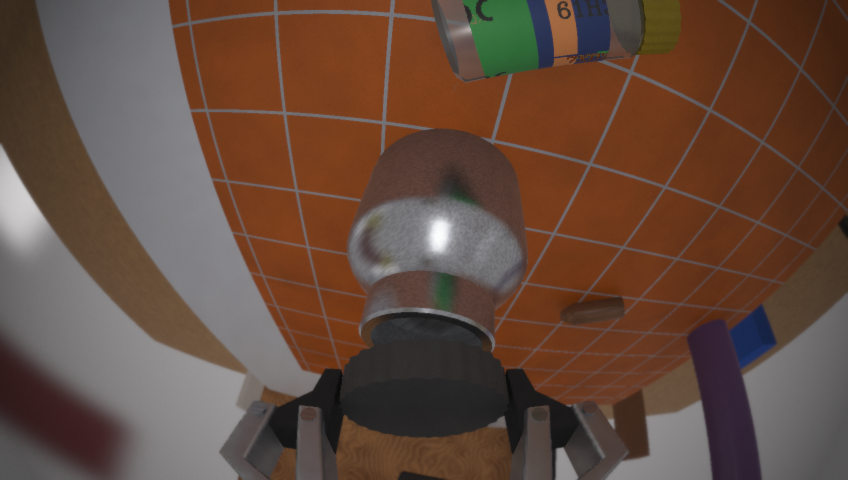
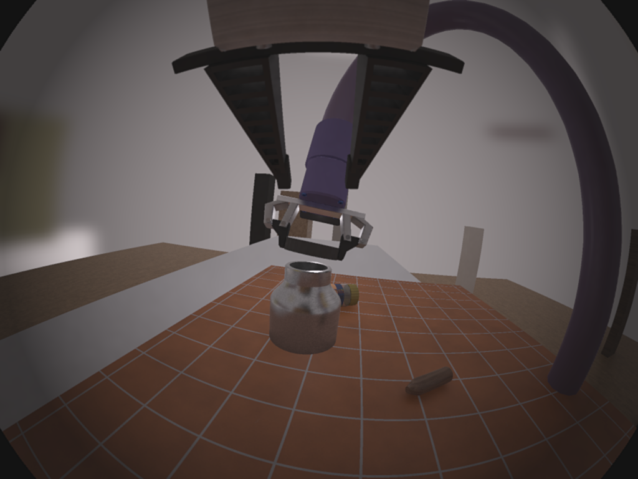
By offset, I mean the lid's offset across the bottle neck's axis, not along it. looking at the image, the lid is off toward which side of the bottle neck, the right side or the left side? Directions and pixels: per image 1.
the right side

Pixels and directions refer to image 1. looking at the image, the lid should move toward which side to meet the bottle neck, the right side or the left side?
the left side

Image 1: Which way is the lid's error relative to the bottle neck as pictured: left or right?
Right

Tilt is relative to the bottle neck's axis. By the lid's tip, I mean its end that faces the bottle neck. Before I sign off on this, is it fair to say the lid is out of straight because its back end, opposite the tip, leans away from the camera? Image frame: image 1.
No

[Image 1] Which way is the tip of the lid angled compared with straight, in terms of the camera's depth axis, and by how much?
Away from the camera, 8°

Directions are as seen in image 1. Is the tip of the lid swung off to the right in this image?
No.

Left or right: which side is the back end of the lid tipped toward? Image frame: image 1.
Right

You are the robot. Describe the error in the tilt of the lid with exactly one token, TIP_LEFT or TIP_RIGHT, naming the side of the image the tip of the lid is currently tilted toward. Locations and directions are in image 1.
TIP_LEFT

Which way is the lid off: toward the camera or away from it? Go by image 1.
Away from the camera, 2 mm.
